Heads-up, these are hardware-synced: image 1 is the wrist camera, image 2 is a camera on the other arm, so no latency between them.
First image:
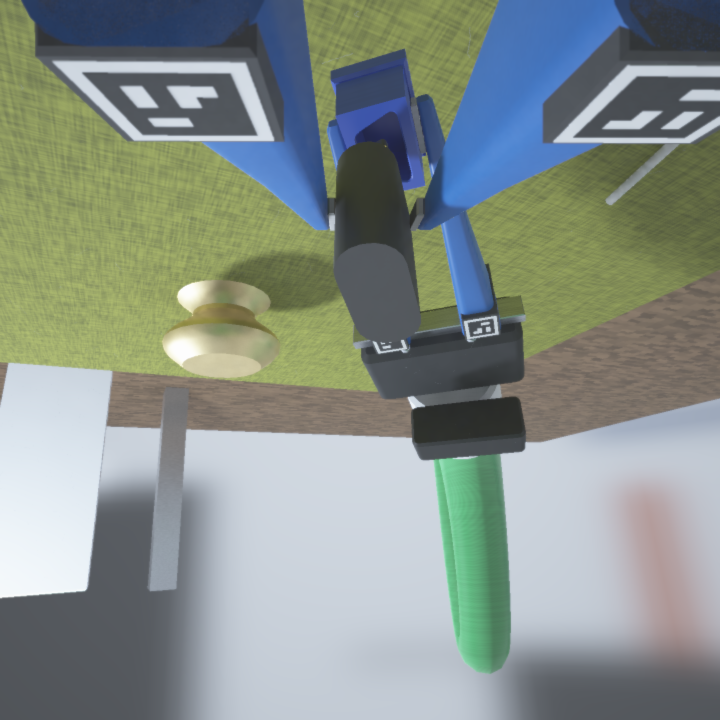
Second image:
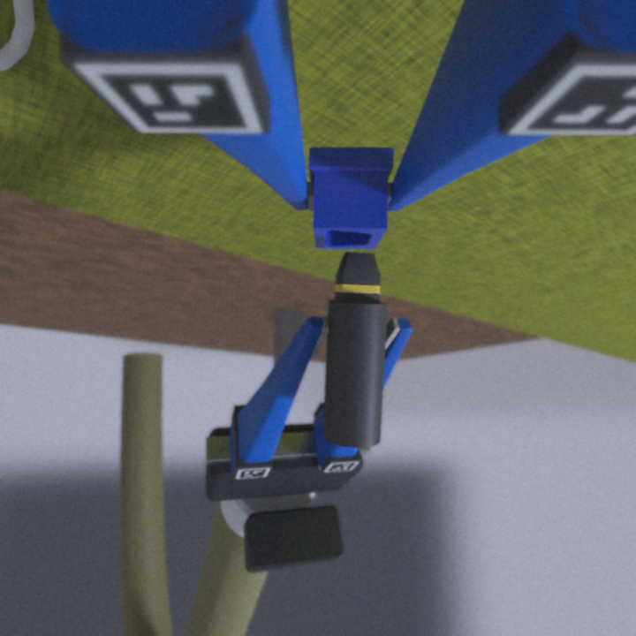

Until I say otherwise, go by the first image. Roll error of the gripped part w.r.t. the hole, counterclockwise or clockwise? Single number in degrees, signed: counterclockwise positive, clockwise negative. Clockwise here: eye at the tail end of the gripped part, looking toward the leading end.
-1
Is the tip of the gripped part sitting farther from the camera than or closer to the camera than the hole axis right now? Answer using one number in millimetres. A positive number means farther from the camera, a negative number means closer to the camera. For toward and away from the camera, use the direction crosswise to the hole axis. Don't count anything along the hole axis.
1.6
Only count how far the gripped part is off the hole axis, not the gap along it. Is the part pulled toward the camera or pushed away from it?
pushed
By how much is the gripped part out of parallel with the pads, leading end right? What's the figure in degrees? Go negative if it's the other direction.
0
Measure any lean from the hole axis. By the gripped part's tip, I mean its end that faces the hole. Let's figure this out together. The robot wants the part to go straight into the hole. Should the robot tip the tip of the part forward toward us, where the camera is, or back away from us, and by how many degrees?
Forward toward us, 6 degrees.
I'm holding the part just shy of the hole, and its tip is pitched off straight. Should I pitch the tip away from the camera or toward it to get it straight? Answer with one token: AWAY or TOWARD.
TOWARD
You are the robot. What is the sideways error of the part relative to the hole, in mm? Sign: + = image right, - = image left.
-3.4 mm
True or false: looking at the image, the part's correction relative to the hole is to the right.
True
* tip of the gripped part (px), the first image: [373, 168]
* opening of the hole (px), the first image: [383, 153]
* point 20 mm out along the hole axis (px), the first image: [385, 194]
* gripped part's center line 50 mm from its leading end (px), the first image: [378, 274]
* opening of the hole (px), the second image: [347, 239]
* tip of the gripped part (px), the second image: [358, 254]
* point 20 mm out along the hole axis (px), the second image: [346, 299]
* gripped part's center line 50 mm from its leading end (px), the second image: [351, 402]
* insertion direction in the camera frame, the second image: [0.01, -1.00, 0.03]
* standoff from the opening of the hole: 5.0 mm
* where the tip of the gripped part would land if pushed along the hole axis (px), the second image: [358, 239]
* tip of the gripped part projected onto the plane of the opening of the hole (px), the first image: [373, 158]
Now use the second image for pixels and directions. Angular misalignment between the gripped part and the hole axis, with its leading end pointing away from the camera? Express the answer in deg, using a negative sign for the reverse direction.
-5
